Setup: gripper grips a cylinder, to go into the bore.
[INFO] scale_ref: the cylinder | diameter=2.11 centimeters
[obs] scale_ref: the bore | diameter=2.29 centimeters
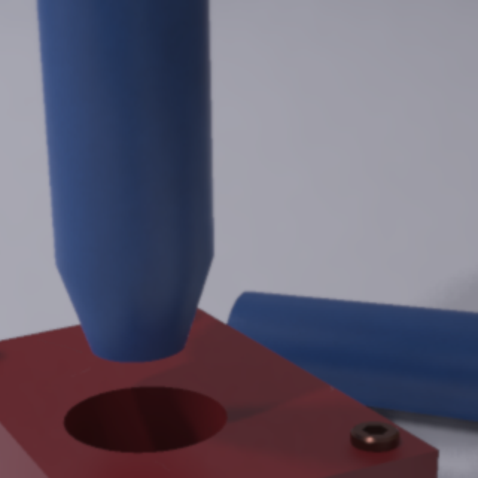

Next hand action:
It's lined up and straight, so guide it straight in.
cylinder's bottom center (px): (138, 345)
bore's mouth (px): (144, 417)
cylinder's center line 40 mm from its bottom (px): (124, 48)
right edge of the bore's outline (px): (227, 414)
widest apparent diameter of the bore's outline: 164 px
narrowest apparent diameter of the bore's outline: 66 px
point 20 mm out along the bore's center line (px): (138, 283)
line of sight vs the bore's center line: 66°
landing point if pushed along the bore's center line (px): (141, 417)
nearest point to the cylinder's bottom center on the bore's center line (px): (141, 346)
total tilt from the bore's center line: 0°
